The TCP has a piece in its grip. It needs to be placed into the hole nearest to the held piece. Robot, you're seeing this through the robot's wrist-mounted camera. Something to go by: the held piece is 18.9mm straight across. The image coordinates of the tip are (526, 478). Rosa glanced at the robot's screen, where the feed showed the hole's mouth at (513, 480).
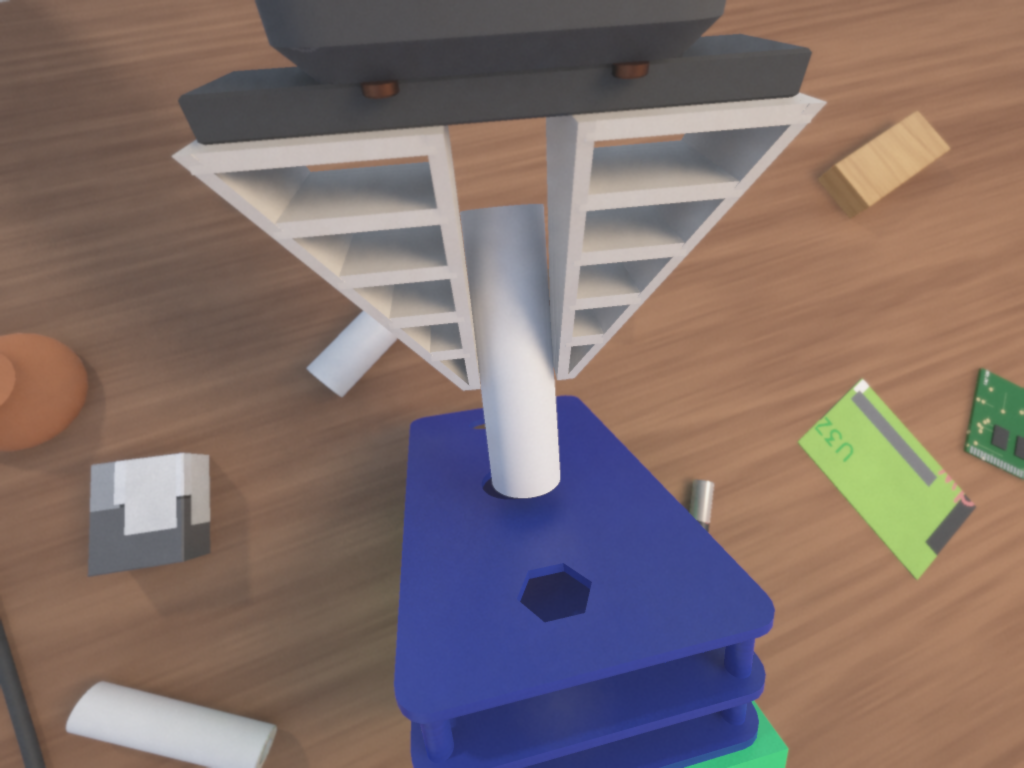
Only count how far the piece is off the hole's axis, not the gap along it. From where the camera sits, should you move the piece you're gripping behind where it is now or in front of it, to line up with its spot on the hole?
Behind

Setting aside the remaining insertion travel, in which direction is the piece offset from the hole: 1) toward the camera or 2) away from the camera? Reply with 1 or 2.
1

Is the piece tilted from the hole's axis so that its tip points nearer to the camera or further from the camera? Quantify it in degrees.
0°

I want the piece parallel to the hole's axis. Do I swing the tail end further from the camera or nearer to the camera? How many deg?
0°

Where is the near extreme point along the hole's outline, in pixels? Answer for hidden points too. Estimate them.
(515, 499)

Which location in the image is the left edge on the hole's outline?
(481, 483)

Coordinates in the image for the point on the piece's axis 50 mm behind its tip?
(509, 297)

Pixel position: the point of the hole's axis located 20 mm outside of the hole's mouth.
(507, 420)

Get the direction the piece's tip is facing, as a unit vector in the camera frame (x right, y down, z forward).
[0.09, 0.94, 0.33]

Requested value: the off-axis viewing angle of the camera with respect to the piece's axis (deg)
58°

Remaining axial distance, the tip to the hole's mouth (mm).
5.9 mm

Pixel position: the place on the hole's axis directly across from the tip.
(512, 463)

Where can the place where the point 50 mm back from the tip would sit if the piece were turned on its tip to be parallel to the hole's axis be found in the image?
(509, 297)

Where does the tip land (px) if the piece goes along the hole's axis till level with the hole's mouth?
(527, 496)
